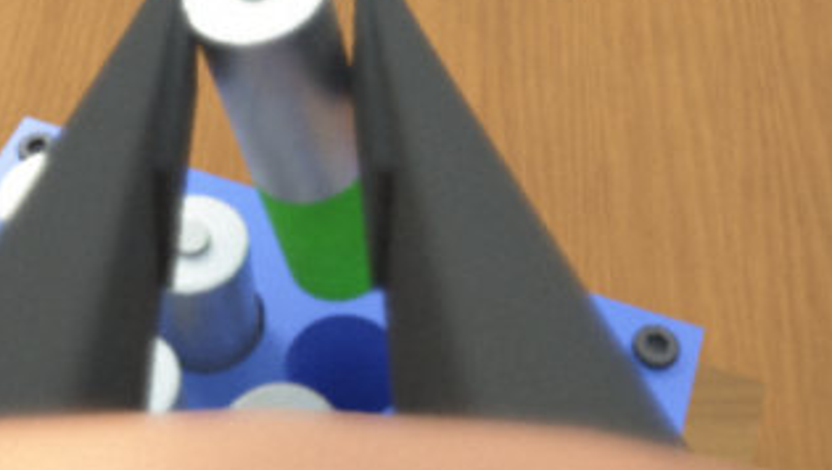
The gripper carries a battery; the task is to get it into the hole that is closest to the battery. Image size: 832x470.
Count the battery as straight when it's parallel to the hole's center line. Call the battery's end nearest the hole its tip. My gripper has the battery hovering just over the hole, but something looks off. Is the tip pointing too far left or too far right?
Too far right.

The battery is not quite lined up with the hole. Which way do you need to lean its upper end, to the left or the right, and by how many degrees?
To the right, 9°

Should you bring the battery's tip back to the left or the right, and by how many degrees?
The left, 9°

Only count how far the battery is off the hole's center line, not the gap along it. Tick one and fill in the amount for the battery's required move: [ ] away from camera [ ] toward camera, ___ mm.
Toward camera, 8.5 mm

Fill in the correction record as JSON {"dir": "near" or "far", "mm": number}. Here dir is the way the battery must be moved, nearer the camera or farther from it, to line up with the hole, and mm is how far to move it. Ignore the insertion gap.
{"dir": "near", "mm": 8.5}
